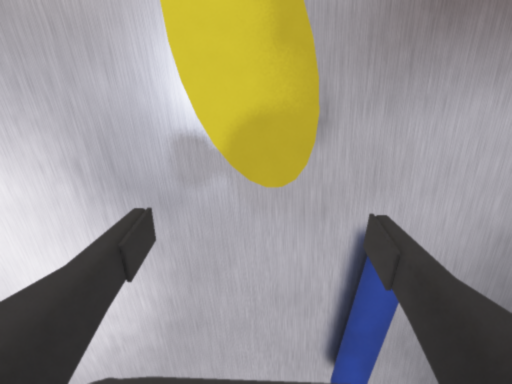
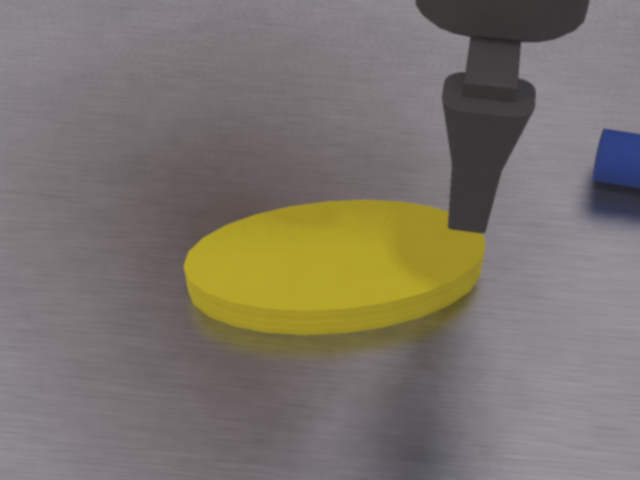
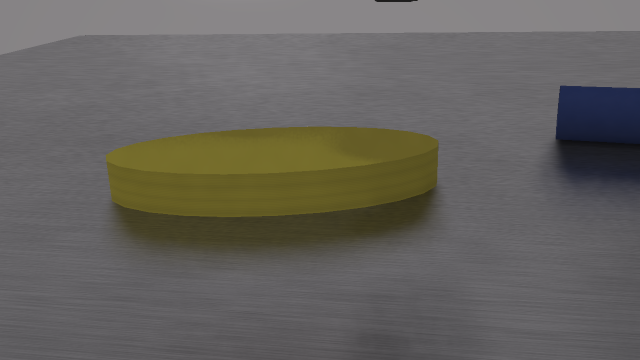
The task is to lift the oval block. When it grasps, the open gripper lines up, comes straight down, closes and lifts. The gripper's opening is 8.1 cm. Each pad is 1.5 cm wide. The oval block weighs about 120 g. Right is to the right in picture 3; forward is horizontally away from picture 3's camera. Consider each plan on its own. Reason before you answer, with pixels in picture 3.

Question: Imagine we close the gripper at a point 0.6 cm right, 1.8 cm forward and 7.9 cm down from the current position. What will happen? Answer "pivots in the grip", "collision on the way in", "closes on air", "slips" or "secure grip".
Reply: Open fingertips: (404, 200) and (425, 144)
Their height above the table: 0.2 cm
Way in: clear.
The fingers overlap it by 1.6 cm from their tips.
They meet a corner or a slope.
That's too steep for friction to hold.
Answer: slips

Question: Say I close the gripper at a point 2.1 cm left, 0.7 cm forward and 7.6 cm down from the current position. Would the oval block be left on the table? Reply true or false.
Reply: Open fingertips: (338, 205) and (375, 146)
Their height above the table: 0.5 cm
Way in: clear.
The fingers overlap it by 1.3 cm from their tips.
Width at the pads: 6.4 cm
Once gripped, the pads press on it about 15° from head-on.
Weight: about 120 g
Center of mass: (274, 167), 3.6 cm horizontally from the middle of where it's gripped
The pads can hold that.
Answer: false
